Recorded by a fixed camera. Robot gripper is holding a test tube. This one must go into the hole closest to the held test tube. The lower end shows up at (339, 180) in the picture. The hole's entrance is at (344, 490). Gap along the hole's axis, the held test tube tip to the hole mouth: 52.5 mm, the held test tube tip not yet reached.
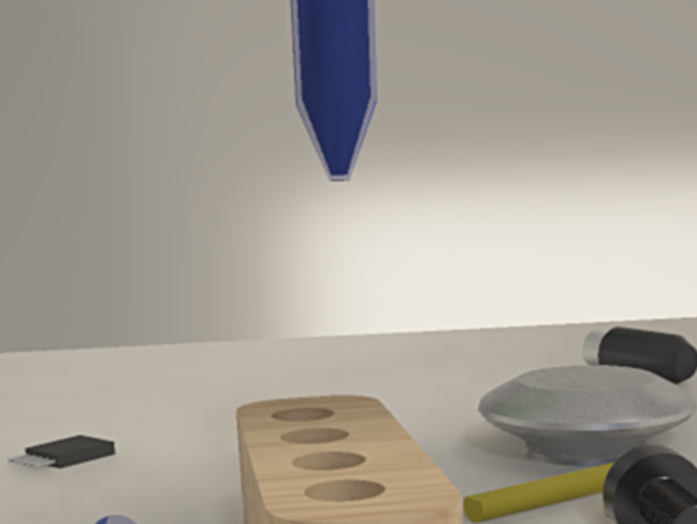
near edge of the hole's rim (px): (345, 501)
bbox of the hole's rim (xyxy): [303, 479, 385, 501]
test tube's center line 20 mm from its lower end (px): (334, 49)
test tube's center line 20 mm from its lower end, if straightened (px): (334, 49)
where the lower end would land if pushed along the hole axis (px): (351, 486)
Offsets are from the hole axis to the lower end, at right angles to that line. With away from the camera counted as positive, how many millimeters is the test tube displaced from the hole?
2.2 mm
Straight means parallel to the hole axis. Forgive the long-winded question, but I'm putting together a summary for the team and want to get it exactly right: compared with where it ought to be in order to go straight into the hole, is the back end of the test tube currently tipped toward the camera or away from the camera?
Toward
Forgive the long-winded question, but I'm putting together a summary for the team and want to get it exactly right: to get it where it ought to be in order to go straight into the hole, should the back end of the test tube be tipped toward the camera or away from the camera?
Away
